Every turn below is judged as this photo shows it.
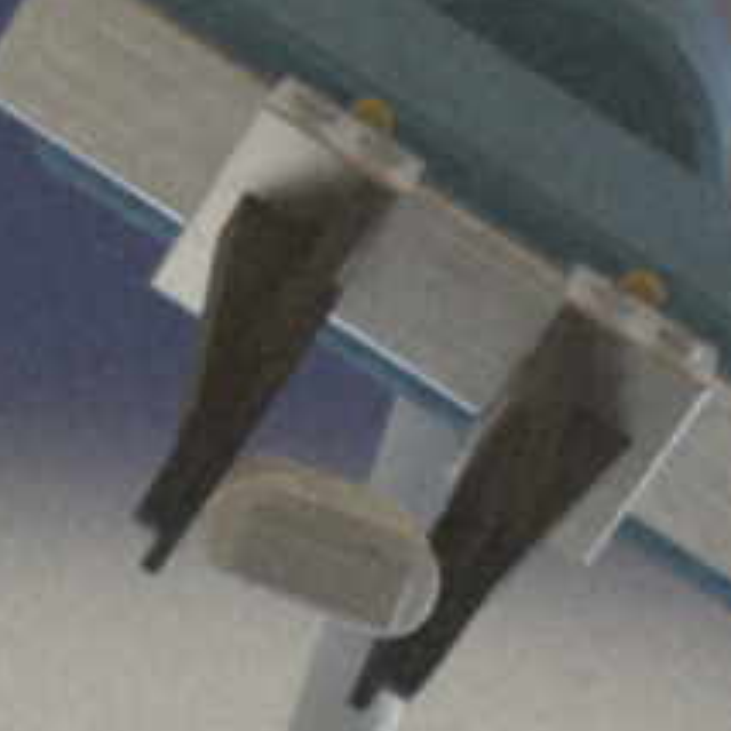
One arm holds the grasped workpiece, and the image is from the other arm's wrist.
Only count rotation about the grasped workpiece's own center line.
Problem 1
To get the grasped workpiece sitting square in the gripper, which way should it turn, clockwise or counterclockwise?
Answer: clockwise
